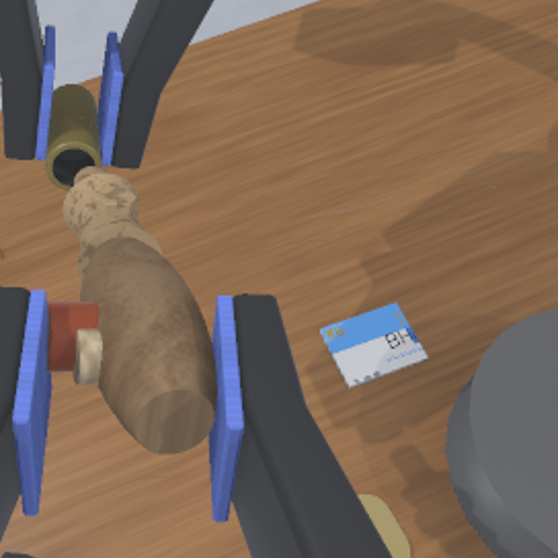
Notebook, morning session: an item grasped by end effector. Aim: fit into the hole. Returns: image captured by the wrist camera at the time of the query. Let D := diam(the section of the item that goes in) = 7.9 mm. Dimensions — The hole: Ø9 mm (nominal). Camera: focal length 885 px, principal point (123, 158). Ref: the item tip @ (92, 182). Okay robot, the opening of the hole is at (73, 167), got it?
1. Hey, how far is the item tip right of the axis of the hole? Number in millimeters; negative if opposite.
3.6

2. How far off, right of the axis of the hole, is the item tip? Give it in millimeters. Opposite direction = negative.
3.6

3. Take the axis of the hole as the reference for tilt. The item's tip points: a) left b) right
a

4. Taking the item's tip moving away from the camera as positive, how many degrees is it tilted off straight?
3°

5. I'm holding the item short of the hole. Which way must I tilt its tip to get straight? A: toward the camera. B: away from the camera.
A

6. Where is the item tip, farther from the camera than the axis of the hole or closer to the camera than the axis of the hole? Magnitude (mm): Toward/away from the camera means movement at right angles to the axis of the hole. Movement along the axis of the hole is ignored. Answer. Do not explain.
Farther, 1.1 mm

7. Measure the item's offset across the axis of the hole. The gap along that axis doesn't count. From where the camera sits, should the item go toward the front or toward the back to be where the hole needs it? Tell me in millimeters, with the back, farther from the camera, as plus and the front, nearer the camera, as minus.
-1.1 mm
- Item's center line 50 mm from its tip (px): (141, 325)
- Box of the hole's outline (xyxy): [52, 148, 95, 186]
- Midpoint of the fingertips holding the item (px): (130, 342)
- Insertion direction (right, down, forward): [-0.07, -0.47, 0.88]
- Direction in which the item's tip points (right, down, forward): [-0.18, -0.41, 0.89]
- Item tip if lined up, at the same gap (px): (74, 178)
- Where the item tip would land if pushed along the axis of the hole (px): (91, 171)
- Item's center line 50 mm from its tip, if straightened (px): (104, 343)
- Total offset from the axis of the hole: 3.8 mm
